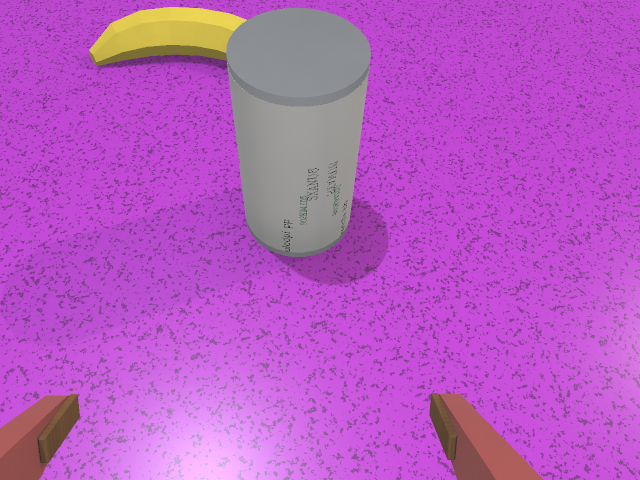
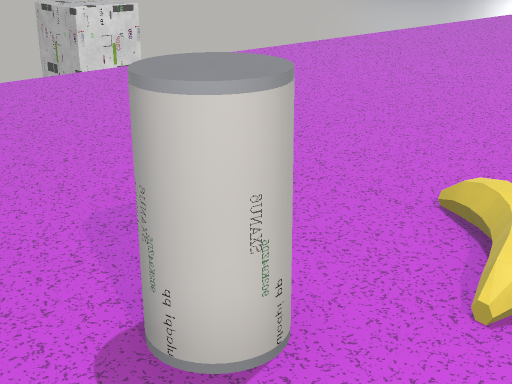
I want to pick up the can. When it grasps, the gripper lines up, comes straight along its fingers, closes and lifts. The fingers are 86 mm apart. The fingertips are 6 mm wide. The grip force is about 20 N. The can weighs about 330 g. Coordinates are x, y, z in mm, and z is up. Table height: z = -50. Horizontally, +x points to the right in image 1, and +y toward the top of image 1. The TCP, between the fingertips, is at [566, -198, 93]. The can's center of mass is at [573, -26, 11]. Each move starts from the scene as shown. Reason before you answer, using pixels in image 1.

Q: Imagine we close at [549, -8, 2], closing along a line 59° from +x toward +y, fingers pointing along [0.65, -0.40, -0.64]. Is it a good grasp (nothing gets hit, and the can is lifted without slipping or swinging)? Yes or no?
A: Open fingertips: [210, 179] and [297, 91]
Their height above the table: 52 mm
Way in: clear.
The fingers overlap it by 6 mm from their tips.
They meet a corner or a slope.
That's too steep for friction to hold.
Answer: No

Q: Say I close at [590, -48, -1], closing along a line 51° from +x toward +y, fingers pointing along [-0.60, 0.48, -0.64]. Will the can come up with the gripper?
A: Open fingertips: [276, 239] and [374, 147]
Their height above the table: 49 mm
Way in: clear.
The fingers overlap it by 10 mm from their tips.
They only catch its edge, so the first finger pushes it aside.
Answer: No

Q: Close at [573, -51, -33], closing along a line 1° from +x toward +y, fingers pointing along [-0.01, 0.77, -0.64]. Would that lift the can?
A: Open fingertips: [223, 229] and [371, 230]
Their height above the table: 17 mm
Way in: clear.
The fingers overlap it by 12 mm from their tips.
They meet a corner or a slope.
That's too steep for friction to hold.
Answer: No

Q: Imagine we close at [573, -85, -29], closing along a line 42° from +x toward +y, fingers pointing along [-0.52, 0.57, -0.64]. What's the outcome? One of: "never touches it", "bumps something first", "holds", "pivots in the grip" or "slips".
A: Open fingertips: [231, 323] and [351, 234]
Their height above the table: 21 mm
Way in: clear.
Between the pads: nothing. They close 11 mm short of it.
Answer: never touches it
